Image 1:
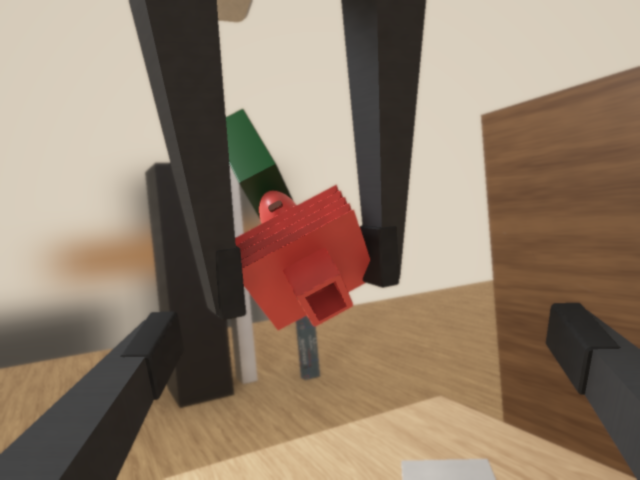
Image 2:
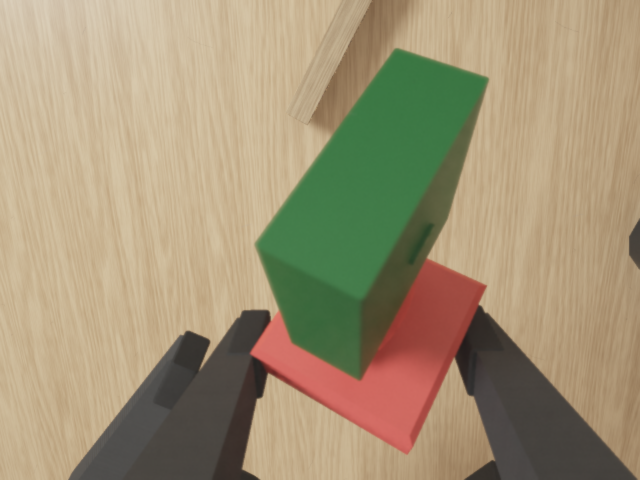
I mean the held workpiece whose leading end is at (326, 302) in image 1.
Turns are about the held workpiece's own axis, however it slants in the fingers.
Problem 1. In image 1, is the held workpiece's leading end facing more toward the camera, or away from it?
Toward

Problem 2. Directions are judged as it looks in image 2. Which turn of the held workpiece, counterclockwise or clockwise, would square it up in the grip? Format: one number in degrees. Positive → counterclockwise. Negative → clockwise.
+30
